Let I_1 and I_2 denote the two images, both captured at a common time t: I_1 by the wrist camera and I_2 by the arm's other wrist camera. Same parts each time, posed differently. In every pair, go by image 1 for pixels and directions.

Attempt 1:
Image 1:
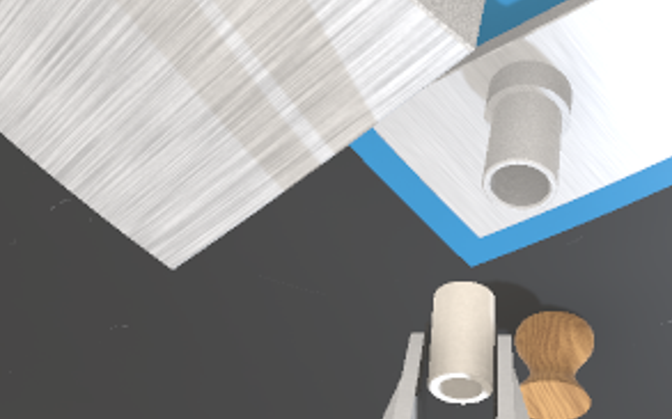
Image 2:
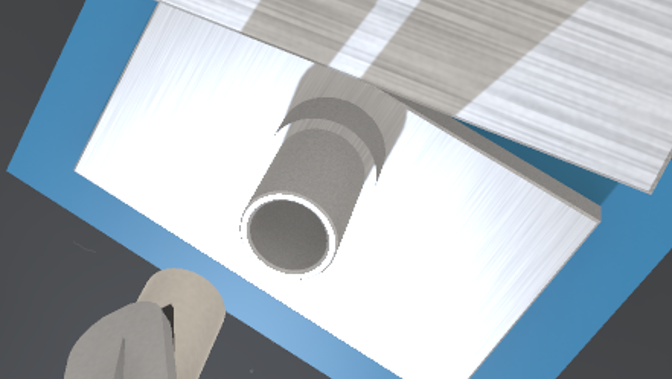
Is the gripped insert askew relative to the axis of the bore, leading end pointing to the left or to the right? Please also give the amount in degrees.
left, 5°
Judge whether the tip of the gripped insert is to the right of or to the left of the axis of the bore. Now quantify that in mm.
left, 7.9 mm
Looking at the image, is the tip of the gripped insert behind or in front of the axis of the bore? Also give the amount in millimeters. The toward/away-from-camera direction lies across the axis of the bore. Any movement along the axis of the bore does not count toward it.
behind, 4.3 mm
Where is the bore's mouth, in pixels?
(519, 187)

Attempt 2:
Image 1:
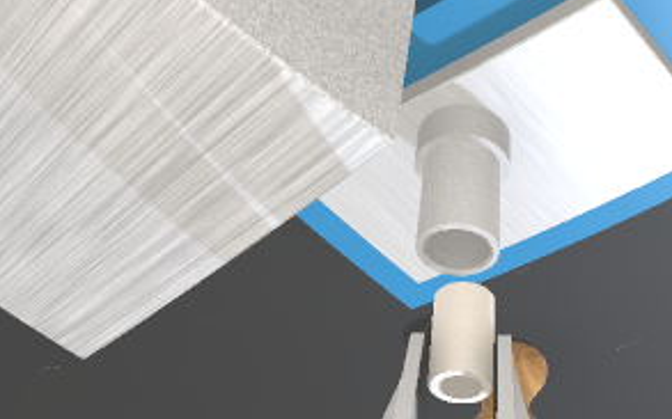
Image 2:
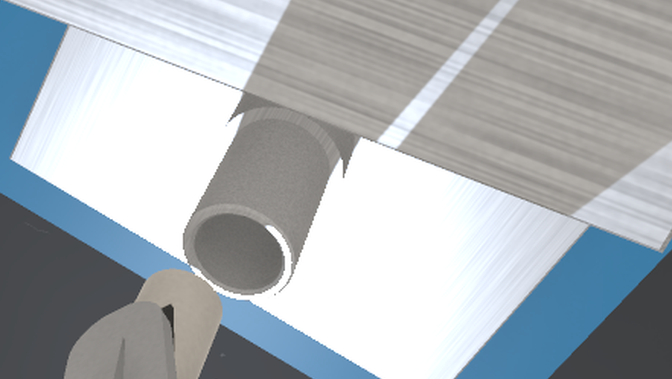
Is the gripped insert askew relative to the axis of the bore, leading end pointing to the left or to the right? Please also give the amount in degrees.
0°
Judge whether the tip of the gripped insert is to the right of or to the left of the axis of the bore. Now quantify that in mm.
right, 1.8 mm
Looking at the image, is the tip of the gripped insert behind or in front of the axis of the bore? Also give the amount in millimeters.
behind, 7.5 mm
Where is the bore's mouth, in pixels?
(457, 251)

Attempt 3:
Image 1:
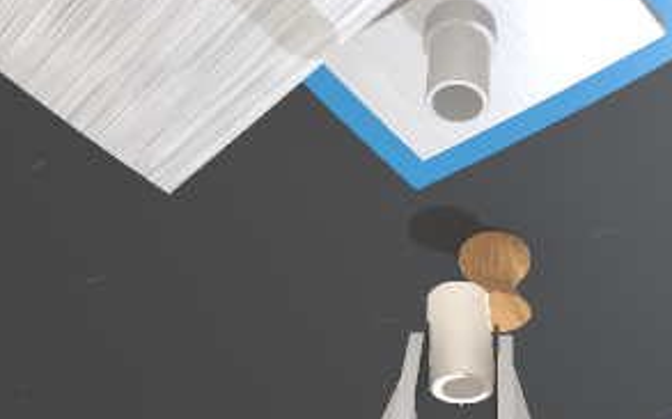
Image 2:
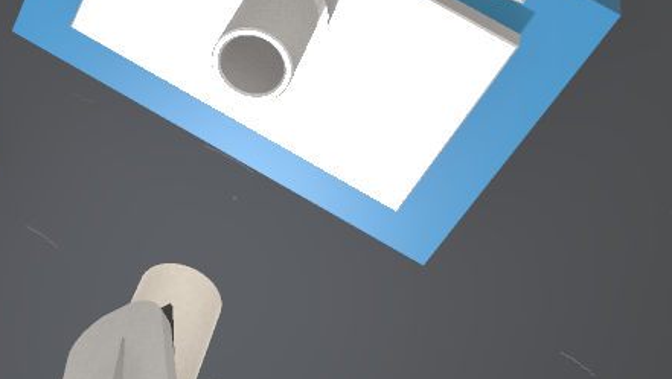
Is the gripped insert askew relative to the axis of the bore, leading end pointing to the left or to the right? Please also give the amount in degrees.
left, 3°
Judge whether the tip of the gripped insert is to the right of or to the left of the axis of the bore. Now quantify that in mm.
right, 1.7 mm
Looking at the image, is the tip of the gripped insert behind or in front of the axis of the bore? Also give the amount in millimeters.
in front, 8.3 mm
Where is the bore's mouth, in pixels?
(457, 104)

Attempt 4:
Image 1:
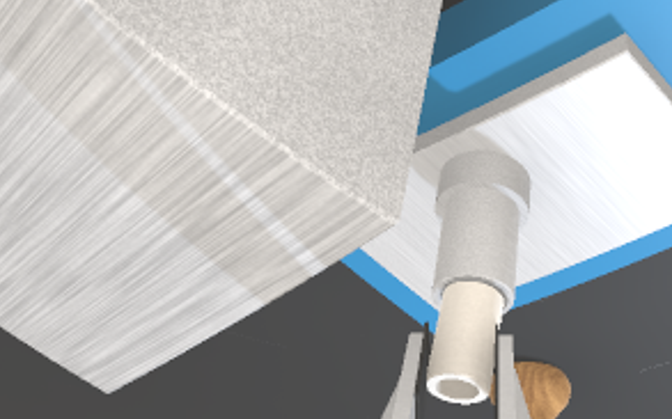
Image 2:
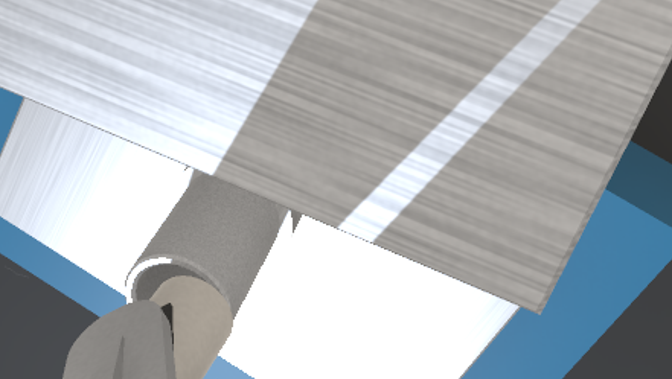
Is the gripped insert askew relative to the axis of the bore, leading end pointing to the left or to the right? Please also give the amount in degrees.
right, 3°
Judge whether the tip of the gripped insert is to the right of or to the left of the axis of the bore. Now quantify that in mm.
right, 0.1 mm
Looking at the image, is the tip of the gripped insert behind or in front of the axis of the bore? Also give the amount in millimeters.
in front, 3.8 mm
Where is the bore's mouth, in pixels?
(472, 299)

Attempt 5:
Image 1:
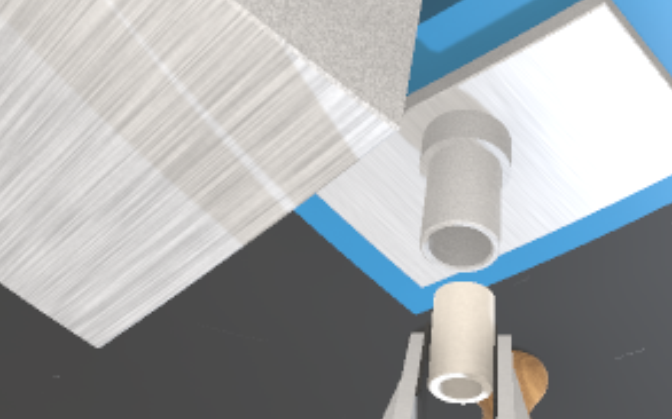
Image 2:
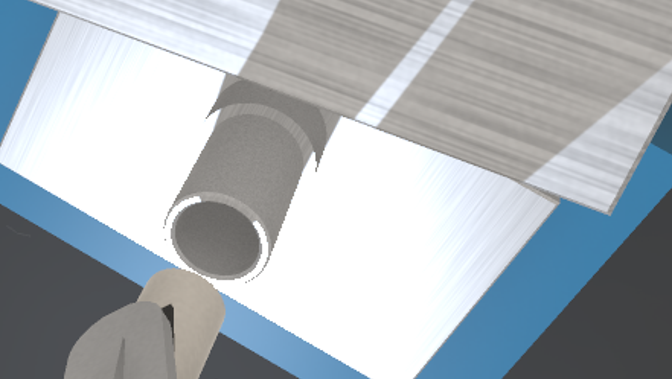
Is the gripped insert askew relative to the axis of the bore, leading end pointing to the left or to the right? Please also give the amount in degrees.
left, 1°
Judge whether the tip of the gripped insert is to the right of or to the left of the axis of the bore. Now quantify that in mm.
right, 1.5 mm
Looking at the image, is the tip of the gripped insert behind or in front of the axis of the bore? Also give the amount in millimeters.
behind, 1.9 mm
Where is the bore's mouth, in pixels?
(459, 248)

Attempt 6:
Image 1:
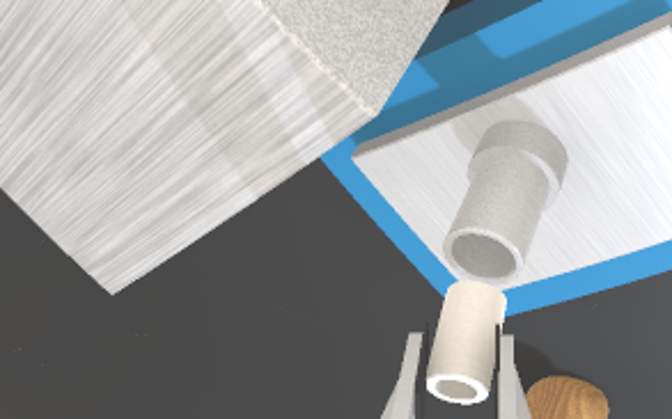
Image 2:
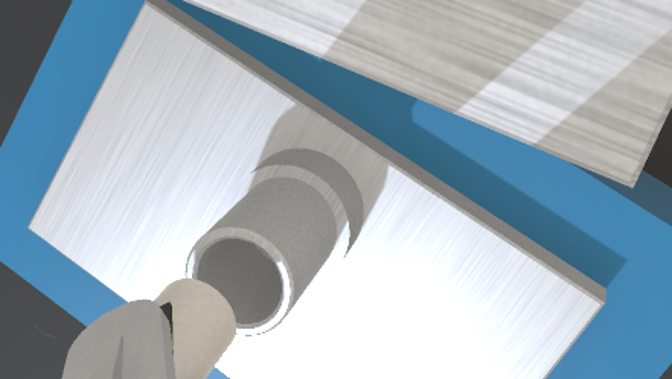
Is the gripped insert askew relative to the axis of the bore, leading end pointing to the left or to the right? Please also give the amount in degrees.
left, 7°
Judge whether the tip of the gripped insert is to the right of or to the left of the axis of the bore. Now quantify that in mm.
right, 1.8 mm
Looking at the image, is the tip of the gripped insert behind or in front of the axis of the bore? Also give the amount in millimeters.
behind, 3.7 mm
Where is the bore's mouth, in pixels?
(482, 258)
